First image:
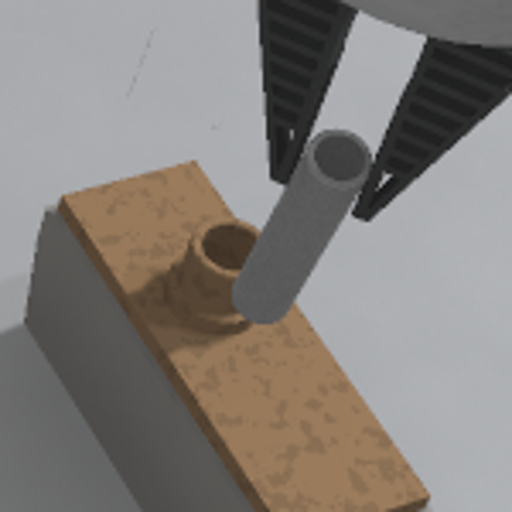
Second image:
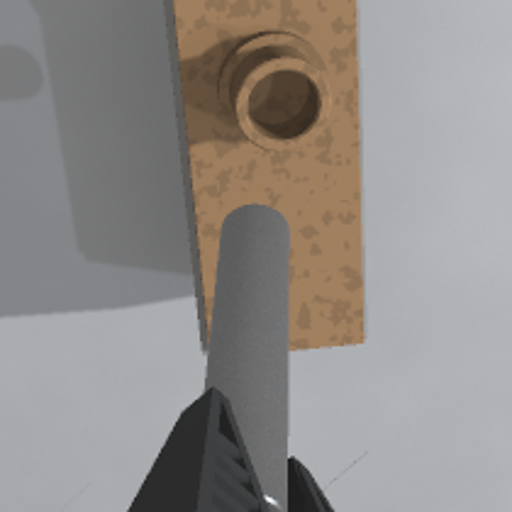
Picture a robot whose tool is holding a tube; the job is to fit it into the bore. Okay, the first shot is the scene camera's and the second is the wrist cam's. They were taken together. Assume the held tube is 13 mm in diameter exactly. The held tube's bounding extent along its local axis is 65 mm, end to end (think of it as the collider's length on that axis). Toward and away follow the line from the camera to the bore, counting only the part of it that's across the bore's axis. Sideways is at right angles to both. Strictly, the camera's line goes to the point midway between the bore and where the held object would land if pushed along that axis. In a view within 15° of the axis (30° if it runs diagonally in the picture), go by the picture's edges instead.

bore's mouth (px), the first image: (232, 246)
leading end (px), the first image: (261, 296)
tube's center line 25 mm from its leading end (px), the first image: (289, 246)
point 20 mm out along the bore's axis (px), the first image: (255, 185)
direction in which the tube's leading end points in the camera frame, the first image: [-0.06, 0.41, 0.91]
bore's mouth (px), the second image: (283, 106)
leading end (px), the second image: (255, 232)
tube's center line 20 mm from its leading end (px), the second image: (251, 300)
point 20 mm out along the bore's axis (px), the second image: (299, 136)
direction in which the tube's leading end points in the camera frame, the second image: [0.15, -0.63, 0.77]
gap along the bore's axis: 9.6 mm
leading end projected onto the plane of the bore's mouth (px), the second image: (249, 213)
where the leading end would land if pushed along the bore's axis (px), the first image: (250, 325)
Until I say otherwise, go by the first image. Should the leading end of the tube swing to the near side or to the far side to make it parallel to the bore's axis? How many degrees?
near side, 16°
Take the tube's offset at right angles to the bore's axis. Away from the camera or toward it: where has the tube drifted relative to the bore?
Toward it
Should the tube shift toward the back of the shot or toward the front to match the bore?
Toward the back
